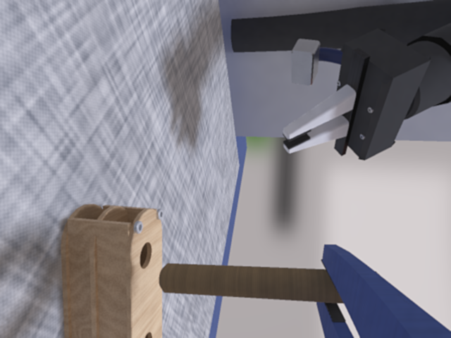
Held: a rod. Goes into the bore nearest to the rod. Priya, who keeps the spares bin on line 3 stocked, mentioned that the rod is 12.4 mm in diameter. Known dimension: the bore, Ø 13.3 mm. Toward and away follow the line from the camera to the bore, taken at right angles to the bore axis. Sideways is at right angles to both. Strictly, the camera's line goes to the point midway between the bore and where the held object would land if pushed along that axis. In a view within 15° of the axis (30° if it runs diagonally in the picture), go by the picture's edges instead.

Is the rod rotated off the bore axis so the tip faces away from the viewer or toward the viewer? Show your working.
If it were straight, the rod would be seen about 69° from end-on
It's seen about 67° from end-on
Its tail end leans 69 - 67 = 2° toward the viewer, so its tip points away from the viewer
Answer: away
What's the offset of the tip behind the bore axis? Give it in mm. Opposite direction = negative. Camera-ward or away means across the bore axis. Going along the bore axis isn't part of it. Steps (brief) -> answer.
Tip at [162, 277], bore at [146, 255]
Gap along the axis ≈ 16.5 mm
Pushed straight in, it lands at [128, 273]
Its miss has a component of 13.2 px toward the viewer
Scale that way ≈ 0.92 px/mm
Offset = 13.2 / 0.92 = 14.3 mm
Answer: -14.3
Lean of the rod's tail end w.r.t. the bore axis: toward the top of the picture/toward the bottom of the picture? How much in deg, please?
4° up
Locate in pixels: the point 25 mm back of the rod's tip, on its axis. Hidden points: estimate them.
[217, 280]
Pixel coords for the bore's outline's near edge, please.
[140, 254]
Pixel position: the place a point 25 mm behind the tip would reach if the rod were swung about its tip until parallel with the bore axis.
[217, 284]
